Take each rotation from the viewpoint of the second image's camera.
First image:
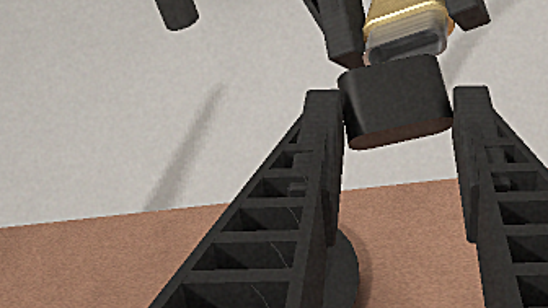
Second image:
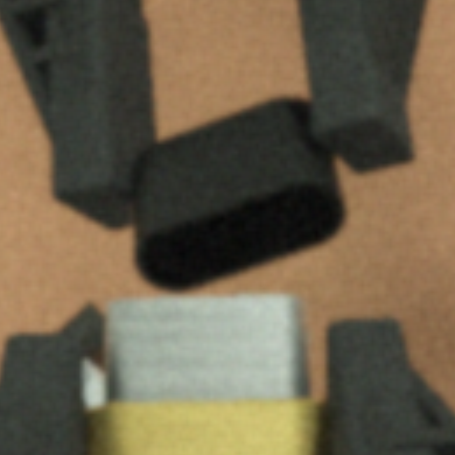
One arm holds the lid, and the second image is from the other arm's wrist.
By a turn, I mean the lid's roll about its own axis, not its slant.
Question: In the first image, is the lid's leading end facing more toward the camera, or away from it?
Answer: away

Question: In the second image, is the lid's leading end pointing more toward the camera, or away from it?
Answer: toward
